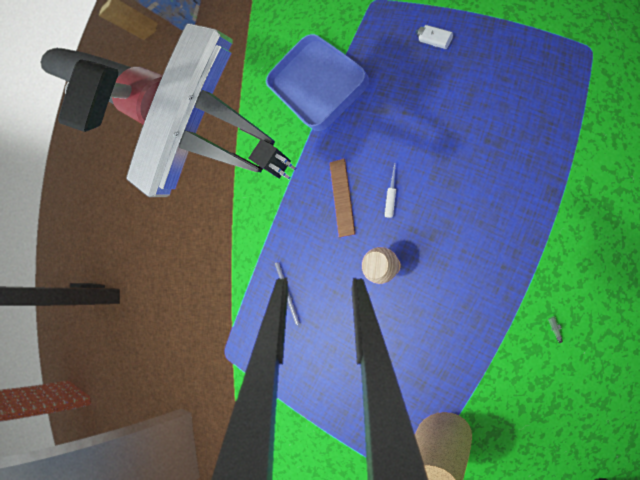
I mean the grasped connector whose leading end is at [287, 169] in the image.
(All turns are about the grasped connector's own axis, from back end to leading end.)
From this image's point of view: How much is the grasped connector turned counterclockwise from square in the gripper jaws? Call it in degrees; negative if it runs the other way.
-14
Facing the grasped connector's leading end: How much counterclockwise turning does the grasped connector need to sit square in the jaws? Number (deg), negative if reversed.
14
